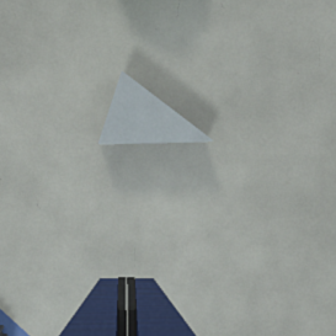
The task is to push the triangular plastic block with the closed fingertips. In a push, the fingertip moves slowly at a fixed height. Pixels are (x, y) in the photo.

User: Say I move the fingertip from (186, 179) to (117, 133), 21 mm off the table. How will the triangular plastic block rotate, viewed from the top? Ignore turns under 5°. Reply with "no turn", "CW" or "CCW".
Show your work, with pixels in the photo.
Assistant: In the photo, it goes mostly left.
The center of mass is at (143, 120).
The push's line passes below the center of mass.
Pushing left, below the center of mass, turns it clockwise.
Answer: CW
